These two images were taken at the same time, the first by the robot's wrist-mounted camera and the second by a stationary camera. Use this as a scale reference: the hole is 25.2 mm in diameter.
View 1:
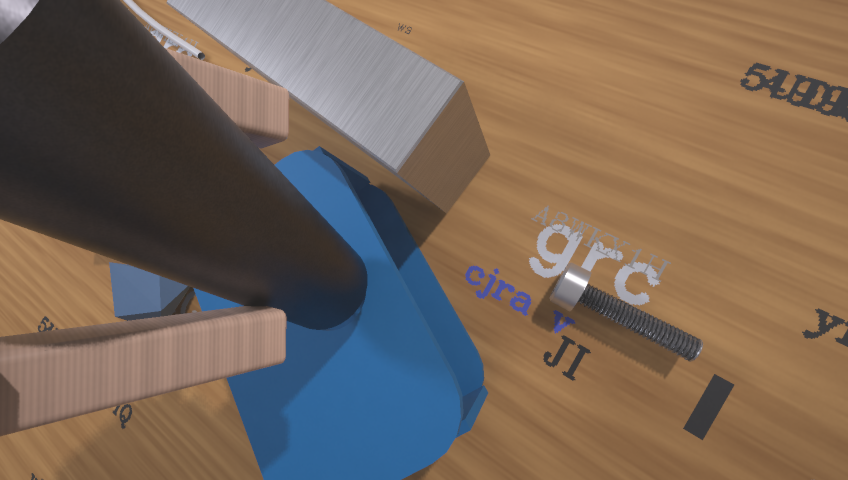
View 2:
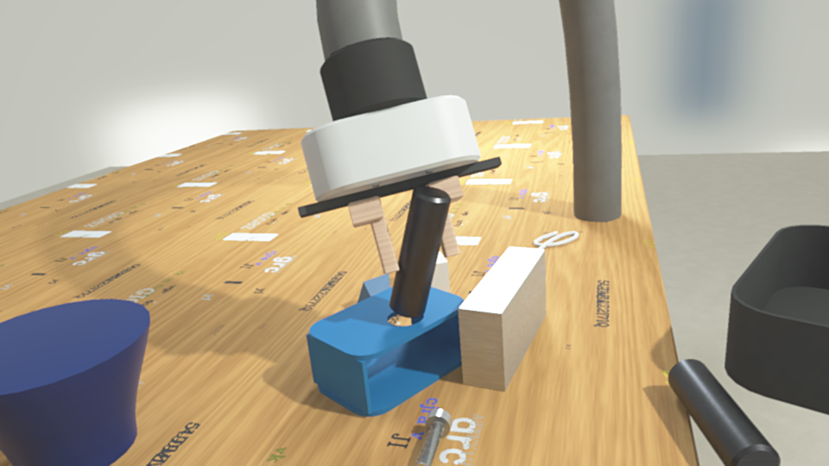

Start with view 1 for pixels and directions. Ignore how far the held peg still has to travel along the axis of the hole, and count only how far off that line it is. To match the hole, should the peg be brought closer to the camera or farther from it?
Farther
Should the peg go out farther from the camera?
Yes
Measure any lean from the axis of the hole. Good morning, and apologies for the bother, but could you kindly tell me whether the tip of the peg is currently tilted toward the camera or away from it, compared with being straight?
Away
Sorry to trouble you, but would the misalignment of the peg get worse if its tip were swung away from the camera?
Yes
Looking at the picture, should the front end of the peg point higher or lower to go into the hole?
higher
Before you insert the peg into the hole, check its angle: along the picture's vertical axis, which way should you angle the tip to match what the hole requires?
Up
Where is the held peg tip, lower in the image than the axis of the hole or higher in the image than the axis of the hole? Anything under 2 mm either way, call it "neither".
neither
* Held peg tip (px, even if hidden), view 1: (327, 286)
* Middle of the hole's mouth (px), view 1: (328, 288)
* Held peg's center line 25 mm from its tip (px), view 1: (282, 256)
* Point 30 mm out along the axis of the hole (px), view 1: (257, 288)
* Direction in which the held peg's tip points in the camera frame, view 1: [0.16, 0.38, 0.91]
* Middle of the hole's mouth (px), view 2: (405, 317)
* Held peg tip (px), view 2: (406, 309)
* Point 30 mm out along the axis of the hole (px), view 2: (401, 276)
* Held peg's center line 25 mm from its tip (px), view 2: (413, 277)
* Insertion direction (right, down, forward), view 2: [0.08, 0.94, 0.32]
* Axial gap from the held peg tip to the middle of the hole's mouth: 7 mm
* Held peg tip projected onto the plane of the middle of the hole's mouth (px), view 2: (407, 319)
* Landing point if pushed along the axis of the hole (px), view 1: (340, 286)
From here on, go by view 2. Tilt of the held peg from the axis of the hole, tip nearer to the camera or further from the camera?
Further
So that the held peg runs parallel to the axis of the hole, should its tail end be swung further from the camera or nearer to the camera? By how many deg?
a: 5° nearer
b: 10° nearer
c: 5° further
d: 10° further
c
